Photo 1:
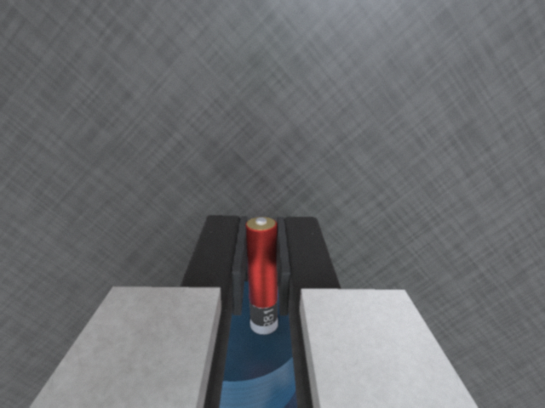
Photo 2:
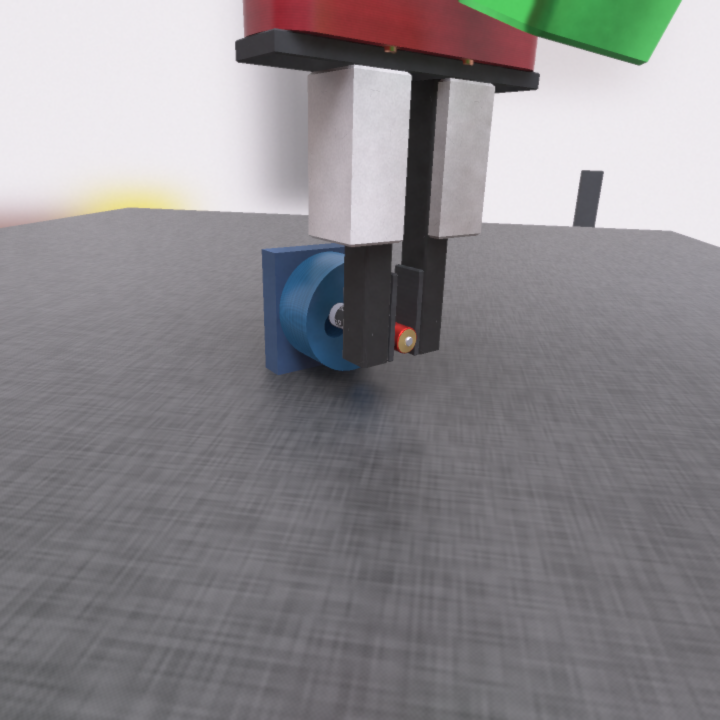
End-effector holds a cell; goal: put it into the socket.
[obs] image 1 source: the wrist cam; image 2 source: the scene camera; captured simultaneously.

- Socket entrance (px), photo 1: [264, 318]
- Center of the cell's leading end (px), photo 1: [264, 324]
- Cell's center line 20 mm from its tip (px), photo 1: [262, 282]
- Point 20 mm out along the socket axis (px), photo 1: [265, 277]
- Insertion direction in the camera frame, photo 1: [-0.03, 0.92, 0.40]
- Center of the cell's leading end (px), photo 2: [338, 314]
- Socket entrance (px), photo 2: [335, 324]
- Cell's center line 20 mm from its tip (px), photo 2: [367, 325]
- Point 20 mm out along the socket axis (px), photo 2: [362, 336]
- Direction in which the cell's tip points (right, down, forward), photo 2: [-0.63, -0.29, 0.72]
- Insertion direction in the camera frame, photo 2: [-0.60, -0.29, 0.74]
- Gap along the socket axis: 1.6 mm
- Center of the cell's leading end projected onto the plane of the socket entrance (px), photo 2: [336, 313]
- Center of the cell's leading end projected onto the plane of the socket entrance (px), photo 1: [264, 327]
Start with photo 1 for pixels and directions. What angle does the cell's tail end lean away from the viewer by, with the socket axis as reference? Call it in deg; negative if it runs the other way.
0
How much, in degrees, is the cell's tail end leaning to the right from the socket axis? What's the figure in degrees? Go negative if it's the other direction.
-2
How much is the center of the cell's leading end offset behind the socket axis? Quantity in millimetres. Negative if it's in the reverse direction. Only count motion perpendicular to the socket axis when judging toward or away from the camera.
-5.1
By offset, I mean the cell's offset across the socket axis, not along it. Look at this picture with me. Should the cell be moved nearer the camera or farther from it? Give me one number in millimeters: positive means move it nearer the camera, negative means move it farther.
-5.1 mm
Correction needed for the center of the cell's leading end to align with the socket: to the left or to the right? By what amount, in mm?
0.1 mm right
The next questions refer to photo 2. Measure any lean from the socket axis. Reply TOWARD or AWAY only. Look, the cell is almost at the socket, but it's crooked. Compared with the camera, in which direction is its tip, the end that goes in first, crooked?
TOWARD
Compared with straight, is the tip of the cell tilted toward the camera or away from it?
The tip is tilted 2° toward the camera.
